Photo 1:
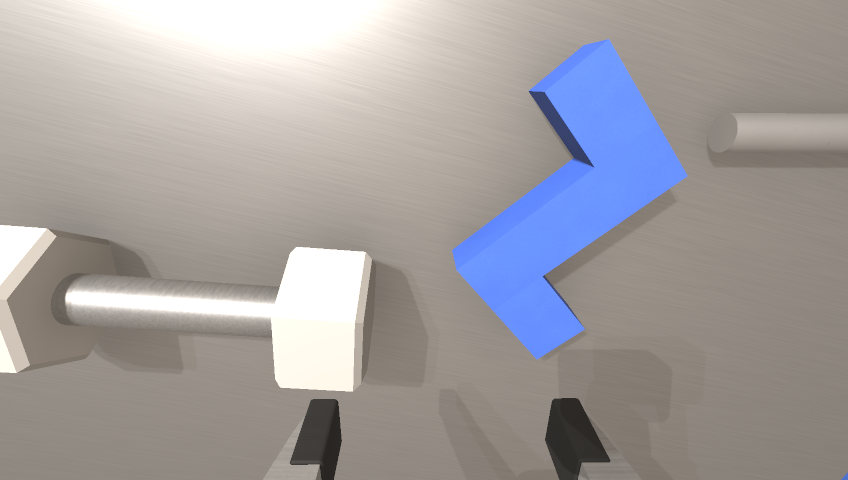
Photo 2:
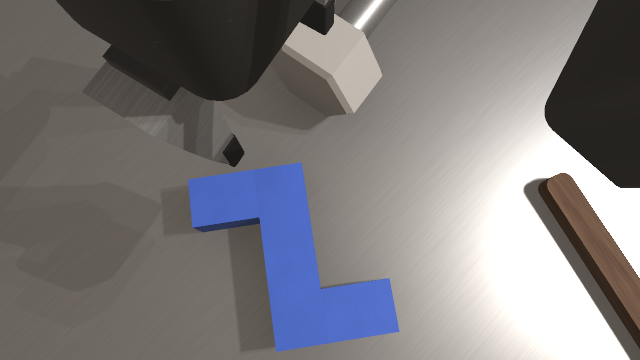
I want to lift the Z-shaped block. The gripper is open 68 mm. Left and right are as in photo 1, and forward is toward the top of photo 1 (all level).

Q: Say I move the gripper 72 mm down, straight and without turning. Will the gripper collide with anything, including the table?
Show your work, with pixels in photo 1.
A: Path of the gripper's tip: [444, 420] to [434, 303]
Height above the table: 94 mm to 22 mm
After 34 mm, a finger hits the dumbbell at [351, 334].
Answer: Yes

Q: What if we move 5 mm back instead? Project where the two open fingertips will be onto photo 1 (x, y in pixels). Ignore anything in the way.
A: [341, 431] and [546, 430]

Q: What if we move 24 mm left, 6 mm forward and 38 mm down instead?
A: [298, 335] and [463, 335]

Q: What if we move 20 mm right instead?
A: [403, 420] and [609, 419]
